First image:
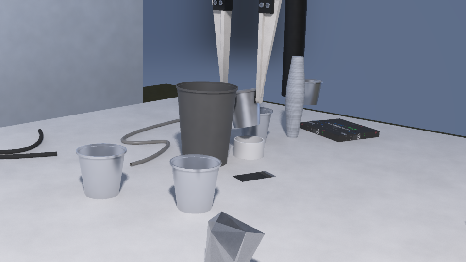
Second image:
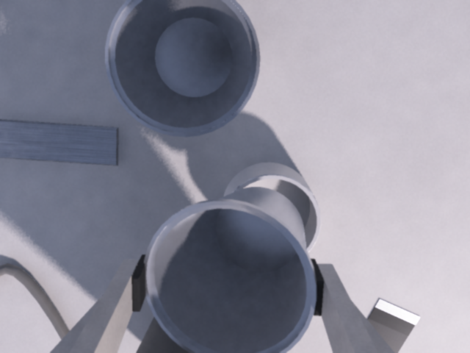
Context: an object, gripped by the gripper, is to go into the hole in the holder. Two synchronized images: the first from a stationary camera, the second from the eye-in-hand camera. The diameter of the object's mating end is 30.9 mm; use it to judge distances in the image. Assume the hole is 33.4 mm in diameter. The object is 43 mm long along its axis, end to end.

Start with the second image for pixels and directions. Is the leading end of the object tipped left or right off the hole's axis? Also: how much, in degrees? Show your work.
Leading end at [258, 231]
30 mm back along its center line: [237, 267]
If it were straight, that would be at [263, 268]
The difference has a component of 25.0 px left
At about 3.59 px/mm, that's 25.0 / 3.59 = 7.0 mm
Its rear end leans asin(7.0 / 30) = 13° that way, so its leading end points right
=> 13 deg right
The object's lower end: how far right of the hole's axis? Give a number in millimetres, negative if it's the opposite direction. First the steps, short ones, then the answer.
Leading end at [258, 231], hole at [271, 223]
Gap along the axis ≈ 15.1 mm
Pushed straight in, it lands at [256, 217]
Its miss has a component of 13.8 px left
Scale that way ≈ 2.74 px/mm
Offset = 13.8 / 2.74 = 5.0 mm
=> -5.0
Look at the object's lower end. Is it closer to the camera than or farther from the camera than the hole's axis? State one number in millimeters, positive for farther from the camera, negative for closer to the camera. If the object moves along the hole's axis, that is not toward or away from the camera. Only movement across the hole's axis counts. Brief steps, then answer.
The second image: leading end at [258, 231], hole at [271, 223]
The first image: leading end at [247, 125], hole at [249, 139]
Let g be the gap along the axis, d the offset away from the second image's camera, and s the offset to the right in the second image
s ≈ -5.0 mm
In the second image it looks 1.8 mm out along the axis: 0.34 g + 0.94 d + 0.04 s = 1.8
In the first image it looks 15.8 mm out along the axis: 0.97 g - 0.24 d - 0.09 s = 15.8
Solving: g = 15.0 mm, d = -3.3 mm
=> -3.3
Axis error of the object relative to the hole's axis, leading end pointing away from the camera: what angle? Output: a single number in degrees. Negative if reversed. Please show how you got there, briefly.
Leading end at [258, 231]
30 mm back along its center line: [237, 267]
If it were straight, that would be at [263, 268]
The difference has a component of 4.6 px closer to the camera
At about 3.34 px/mm, that's 4.6 / 3.34 = 1.4 mm
Its rear end leans asin(1.4 / 30) = 3° that way, so its leading end points farther from the camera
=> 3
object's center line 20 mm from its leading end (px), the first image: [244, 109]
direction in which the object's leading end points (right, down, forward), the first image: [0.15, 0.98, 0.10]
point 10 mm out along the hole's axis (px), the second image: [273, 232]
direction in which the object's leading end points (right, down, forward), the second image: [0.23, -0.23, 0.94]
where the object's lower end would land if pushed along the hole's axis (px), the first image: [246, 137]
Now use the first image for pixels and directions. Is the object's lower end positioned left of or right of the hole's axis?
left
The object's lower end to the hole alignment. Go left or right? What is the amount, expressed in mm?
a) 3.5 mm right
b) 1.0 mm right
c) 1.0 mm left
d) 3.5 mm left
a
